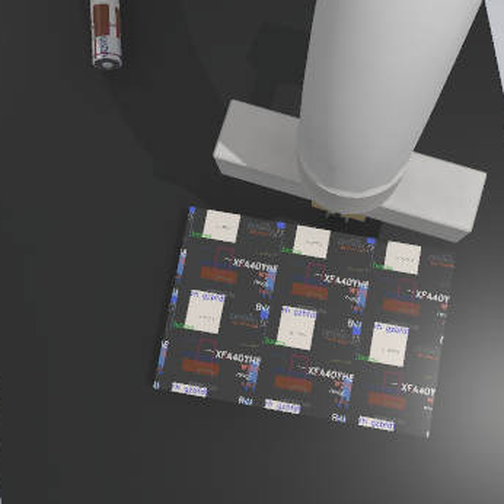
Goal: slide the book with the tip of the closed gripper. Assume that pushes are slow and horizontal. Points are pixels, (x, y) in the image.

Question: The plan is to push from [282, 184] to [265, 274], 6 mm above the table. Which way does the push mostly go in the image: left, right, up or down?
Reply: down

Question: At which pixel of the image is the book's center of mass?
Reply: [306, 319]

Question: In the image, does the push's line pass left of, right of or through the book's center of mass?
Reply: Left of it

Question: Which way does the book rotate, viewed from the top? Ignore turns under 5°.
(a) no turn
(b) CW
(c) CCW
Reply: c
